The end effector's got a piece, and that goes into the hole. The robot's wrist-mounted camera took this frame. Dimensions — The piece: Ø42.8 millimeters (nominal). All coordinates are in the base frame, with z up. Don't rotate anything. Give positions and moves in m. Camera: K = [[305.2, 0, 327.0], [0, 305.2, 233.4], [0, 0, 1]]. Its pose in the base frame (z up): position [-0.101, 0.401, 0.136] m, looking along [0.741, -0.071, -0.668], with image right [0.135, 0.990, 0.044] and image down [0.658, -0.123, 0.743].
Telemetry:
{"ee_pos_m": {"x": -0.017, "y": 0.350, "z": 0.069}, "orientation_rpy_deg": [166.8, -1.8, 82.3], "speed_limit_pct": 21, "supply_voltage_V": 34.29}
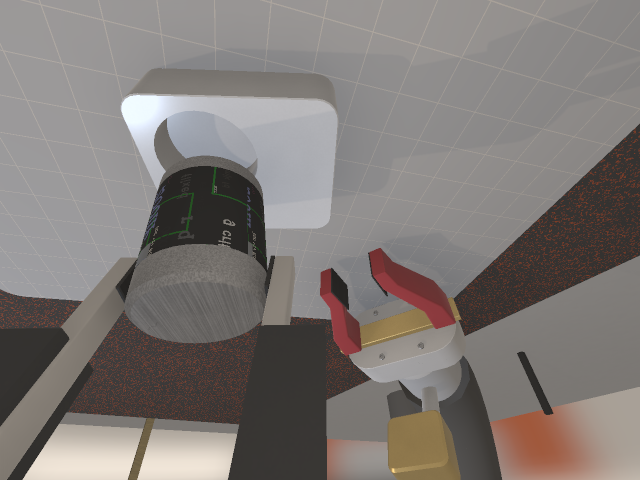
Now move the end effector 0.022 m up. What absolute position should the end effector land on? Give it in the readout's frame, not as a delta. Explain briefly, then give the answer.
Now at {"x": -0.017, "y": 0.350, "z": 0.069}
Move by {"x": 0.000, "y": 0.000, "z": 0.022}
x: -0.017 + 0.000 = -0.017
y: 0.350 + 0.000 = 0.350
z: 0.069 + 0.022 = 0.091
=> {"x": -0.017, "y": 0.350, "z": 0.091}
